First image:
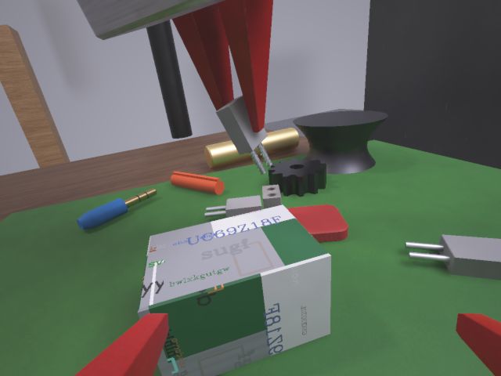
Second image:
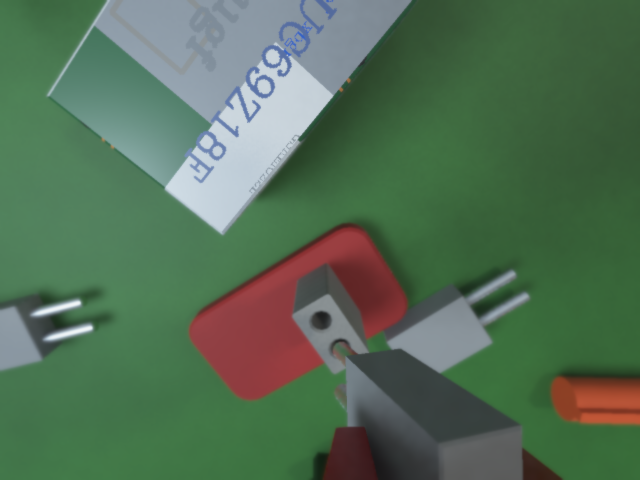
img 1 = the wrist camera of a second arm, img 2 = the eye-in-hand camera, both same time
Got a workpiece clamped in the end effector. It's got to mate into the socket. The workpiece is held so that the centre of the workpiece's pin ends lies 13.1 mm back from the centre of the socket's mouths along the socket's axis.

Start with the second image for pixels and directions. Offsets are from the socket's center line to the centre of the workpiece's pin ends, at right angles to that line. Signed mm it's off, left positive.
-1.5 mm
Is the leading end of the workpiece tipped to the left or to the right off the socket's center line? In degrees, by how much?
left, 17.2°
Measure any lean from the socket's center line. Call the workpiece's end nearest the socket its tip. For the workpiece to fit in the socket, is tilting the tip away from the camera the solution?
No
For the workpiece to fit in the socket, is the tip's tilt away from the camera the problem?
Yes
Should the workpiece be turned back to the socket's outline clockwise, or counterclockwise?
counterclockwise
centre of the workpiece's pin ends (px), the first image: (266, 169)
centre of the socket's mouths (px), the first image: (271, 191)
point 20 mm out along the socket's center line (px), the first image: (268, 157)
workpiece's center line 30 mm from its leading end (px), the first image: (240, 119)
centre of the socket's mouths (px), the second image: (331, 335)
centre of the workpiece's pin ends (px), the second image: (341, 371)
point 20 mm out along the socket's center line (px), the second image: (334, 395)
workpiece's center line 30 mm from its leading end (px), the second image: (429, 466)
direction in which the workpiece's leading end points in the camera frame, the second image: [-0.28, -0.03, 0.96]
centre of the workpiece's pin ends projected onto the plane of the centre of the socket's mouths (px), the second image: (338, 335)
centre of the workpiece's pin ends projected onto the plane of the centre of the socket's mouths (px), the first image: (268, 191)
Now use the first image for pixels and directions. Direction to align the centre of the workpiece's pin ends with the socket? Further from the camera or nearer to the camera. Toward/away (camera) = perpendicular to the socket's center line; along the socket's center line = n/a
nearer
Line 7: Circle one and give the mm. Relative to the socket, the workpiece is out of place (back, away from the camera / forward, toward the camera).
Back, away from the camera, 0.7 mm
